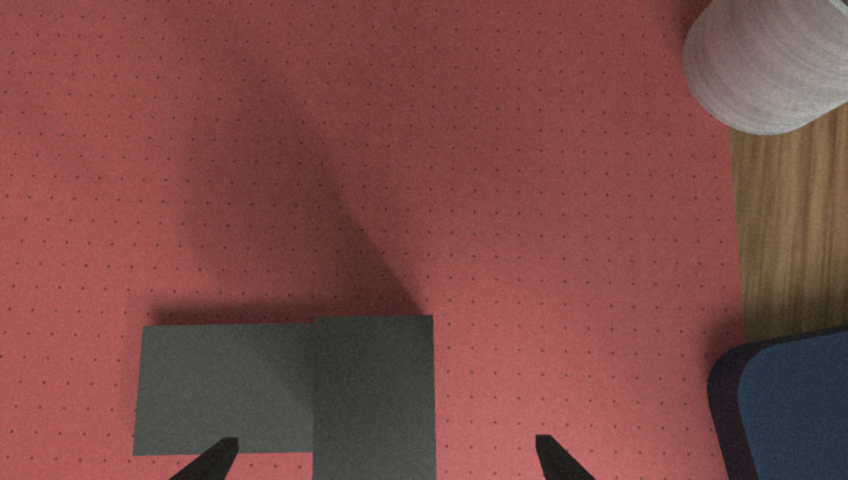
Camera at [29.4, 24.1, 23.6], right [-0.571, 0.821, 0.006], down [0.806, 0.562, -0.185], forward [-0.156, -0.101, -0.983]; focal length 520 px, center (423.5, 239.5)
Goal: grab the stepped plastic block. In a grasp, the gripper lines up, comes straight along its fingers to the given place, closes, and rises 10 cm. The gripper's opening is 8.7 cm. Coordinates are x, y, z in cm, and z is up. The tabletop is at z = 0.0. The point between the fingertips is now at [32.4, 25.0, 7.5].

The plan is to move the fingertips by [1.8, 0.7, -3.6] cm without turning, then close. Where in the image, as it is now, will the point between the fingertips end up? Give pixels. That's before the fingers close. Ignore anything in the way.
[379, 478]

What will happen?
The fingers miss it, and close on air.
